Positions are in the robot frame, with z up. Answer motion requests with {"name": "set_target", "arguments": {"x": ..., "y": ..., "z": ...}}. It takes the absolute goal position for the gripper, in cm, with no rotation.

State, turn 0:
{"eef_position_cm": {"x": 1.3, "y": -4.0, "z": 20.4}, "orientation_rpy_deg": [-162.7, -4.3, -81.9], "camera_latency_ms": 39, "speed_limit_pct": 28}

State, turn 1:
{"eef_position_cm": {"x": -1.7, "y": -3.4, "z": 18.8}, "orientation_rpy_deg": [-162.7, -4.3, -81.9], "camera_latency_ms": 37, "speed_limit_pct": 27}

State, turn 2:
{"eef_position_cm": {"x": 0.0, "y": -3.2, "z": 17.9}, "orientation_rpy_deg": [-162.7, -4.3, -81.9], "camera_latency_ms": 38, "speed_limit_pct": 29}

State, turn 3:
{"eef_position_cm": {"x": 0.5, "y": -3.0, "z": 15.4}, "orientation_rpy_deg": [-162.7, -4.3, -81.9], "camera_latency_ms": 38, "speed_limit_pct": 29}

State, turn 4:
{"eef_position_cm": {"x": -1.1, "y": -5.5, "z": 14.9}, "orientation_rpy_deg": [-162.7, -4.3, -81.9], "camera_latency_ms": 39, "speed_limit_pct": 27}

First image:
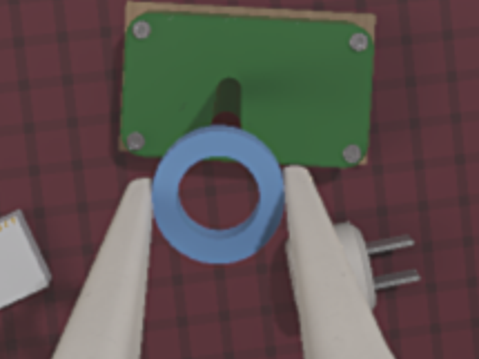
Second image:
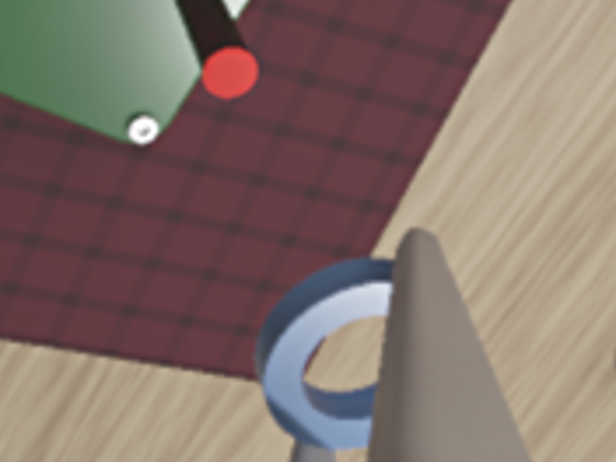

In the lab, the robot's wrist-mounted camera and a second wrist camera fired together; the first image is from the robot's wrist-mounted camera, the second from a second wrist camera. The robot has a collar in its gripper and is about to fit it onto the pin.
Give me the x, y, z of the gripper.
{"x": -1.1, "y": -5.5, "z": 14.9}

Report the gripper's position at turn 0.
{"x": 1.3, "y": -4.0, "z": 20.4}
